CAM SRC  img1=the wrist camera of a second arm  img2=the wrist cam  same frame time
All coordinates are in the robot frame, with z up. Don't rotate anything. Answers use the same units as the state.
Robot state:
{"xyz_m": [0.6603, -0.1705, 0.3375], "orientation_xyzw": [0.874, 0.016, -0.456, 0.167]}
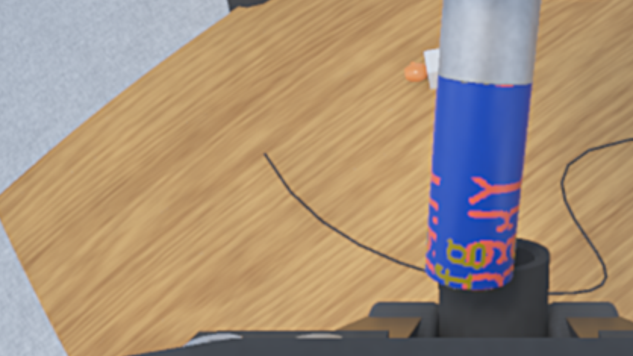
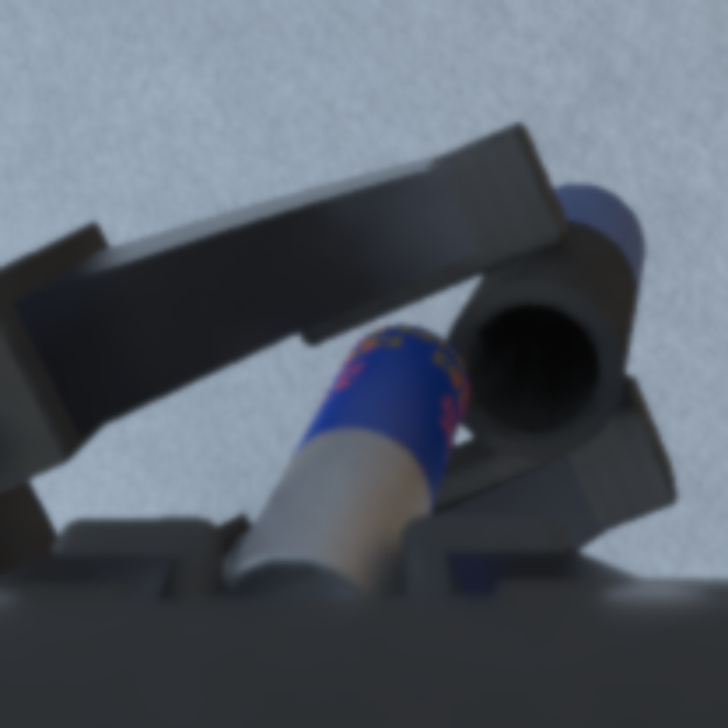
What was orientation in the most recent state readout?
[0.874, 0.016, -0.456, 0.167]
